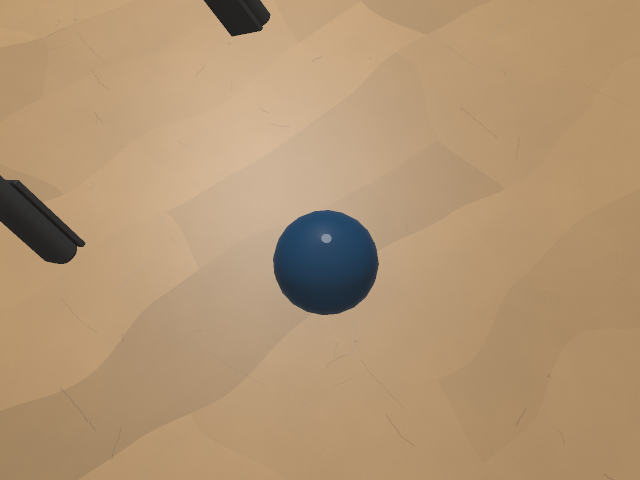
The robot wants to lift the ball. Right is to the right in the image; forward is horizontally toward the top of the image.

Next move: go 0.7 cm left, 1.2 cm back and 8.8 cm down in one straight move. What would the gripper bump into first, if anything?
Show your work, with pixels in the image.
Path of the gripper's tip: (165, 131) to (178, 267)
Height above the table: 8.2 cm to -0.6 cm
After 7.7 cm, a finger hits the table at (89, 349).
Answer: The table
